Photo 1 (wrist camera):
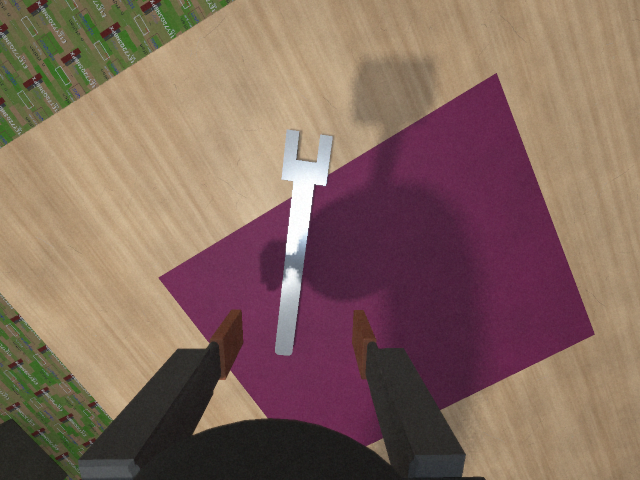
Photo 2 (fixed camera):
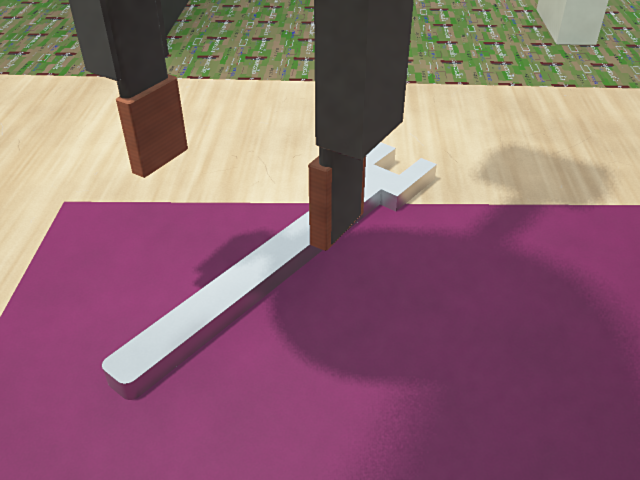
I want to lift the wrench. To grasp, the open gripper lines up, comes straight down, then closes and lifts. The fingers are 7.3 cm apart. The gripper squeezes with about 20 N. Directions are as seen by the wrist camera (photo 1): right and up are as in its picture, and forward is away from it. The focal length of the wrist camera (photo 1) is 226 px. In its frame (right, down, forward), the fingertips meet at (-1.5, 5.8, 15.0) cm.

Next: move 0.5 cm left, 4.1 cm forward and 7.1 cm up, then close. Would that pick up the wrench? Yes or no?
Yes
